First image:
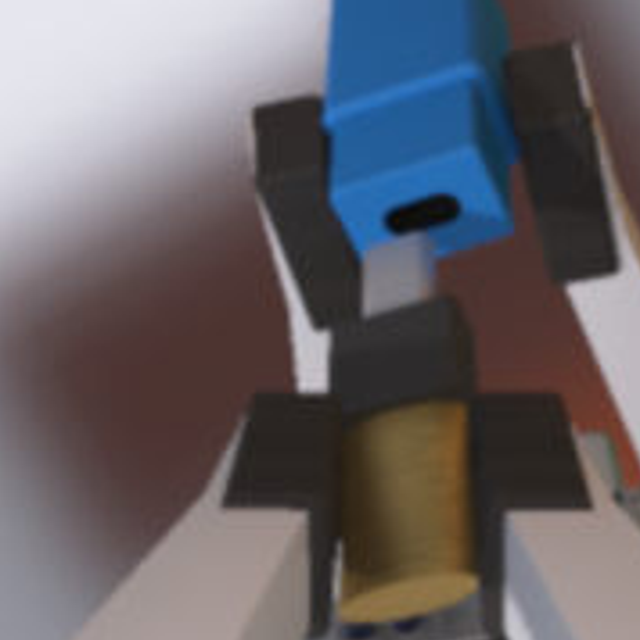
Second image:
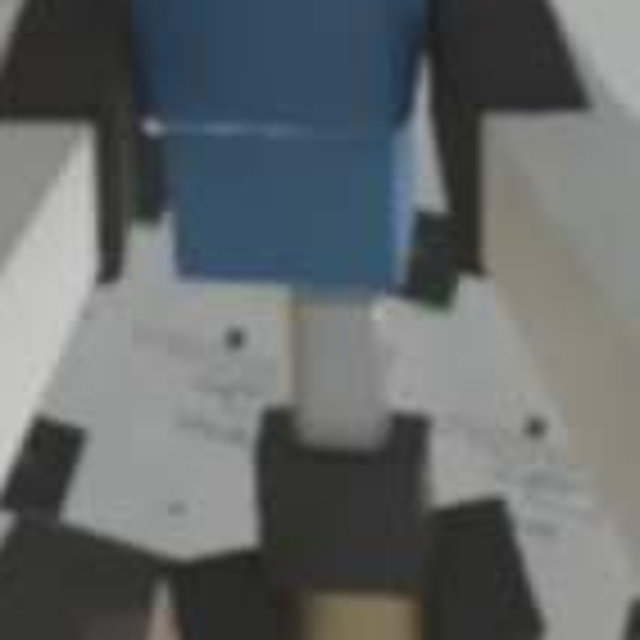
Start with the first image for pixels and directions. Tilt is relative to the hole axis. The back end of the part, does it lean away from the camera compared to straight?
Yes
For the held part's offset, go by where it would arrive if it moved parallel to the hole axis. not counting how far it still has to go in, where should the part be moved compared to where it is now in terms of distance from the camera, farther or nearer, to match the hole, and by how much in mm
nearer, 1.0 mm
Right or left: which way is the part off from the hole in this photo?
It's off to the left.
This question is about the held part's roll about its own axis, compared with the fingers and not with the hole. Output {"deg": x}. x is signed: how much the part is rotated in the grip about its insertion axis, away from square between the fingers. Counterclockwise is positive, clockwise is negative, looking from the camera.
{"deg": 21}
